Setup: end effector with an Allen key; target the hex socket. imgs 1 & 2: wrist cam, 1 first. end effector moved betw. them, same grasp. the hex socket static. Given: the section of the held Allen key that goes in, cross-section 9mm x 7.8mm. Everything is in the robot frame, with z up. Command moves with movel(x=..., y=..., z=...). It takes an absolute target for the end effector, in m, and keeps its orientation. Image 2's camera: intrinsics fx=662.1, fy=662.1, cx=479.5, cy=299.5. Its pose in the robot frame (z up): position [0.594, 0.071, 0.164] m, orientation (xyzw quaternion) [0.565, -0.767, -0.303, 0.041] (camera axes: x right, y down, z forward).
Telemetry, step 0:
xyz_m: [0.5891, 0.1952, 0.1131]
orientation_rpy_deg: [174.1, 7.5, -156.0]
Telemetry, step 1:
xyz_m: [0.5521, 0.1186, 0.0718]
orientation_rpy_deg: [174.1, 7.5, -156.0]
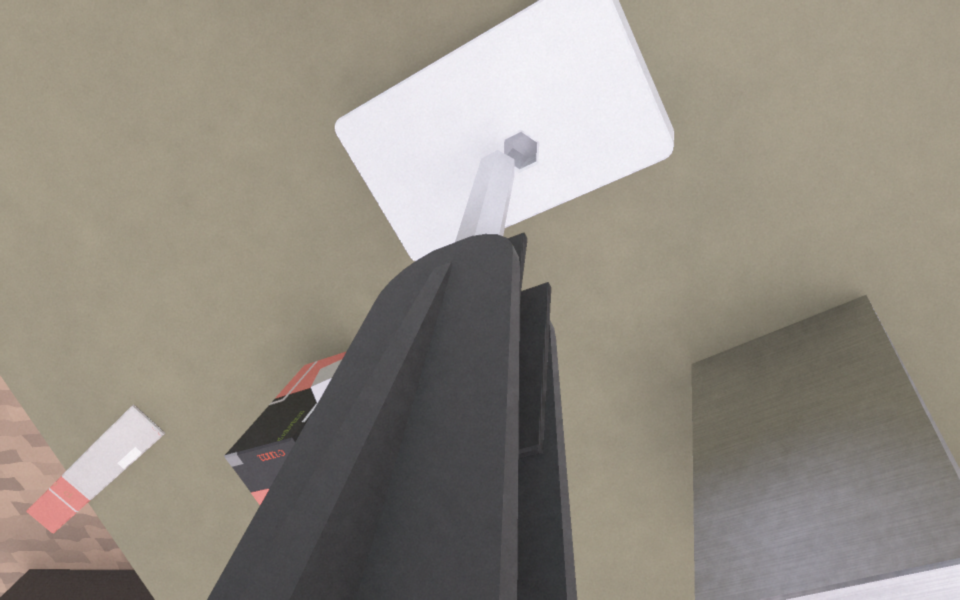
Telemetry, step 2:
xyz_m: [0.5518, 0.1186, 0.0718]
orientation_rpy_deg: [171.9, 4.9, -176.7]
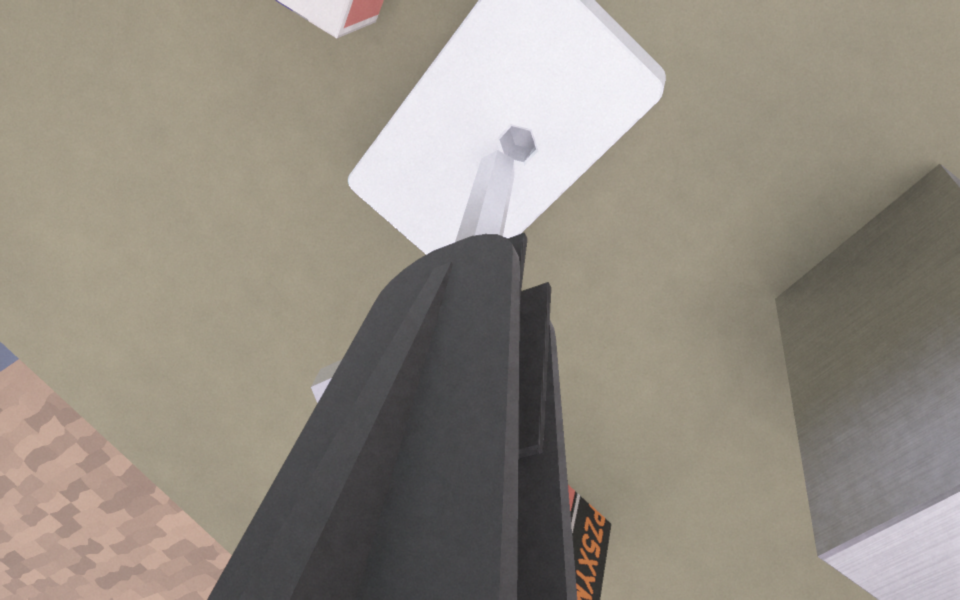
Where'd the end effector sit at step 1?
[0.5521, 0.1186, 0.0718]
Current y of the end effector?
0.1186
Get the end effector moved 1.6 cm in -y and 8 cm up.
movel(x=0.5518, y=0.1026, z=0.1518)
